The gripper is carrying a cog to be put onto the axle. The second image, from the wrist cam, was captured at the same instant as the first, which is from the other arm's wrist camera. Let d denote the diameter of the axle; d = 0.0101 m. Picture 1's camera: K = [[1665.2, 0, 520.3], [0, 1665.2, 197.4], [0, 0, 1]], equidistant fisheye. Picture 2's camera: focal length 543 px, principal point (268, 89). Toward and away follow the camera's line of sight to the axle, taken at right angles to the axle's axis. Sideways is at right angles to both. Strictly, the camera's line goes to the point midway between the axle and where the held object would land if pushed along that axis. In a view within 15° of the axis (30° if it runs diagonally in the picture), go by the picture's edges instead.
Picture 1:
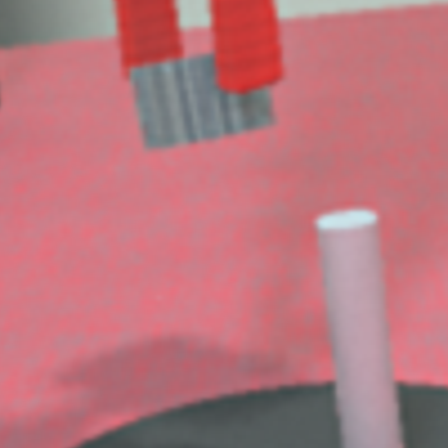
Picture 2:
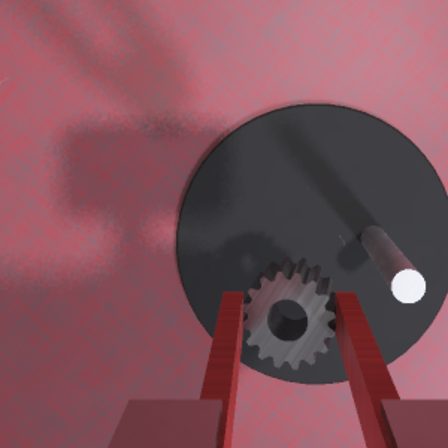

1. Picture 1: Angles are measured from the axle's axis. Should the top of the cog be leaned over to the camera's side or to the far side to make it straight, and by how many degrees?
To the camera's side, 9 degrees.
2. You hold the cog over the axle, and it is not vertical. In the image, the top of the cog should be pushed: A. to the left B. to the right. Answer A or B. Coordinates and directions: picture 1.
B
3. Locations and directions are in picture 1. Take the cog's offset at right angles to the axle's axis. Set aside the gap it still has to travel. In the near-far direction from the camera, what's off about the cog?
It's too far from the camera.
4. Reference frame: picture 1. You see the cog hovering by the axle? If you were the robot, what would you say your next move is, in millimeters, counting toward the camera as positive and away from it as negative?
+27.1 mm
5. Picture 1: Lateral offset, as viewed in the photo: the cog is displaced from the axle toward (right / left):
Left
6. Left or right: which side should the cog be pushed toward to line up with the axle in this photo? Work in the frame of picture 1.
right
